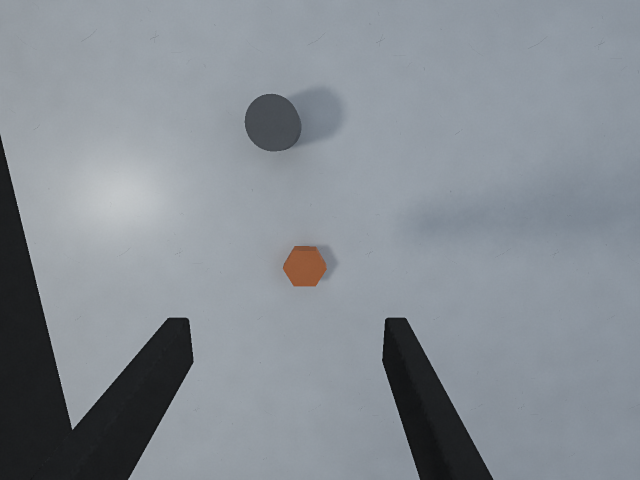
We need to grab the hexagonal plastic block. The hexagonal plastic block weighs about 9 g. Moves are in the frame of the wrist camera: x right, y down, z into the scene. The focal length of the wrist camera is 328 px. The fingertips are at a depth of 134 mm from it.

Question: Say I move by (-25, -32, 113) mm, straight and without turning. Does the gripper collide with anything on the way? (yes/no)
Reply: no
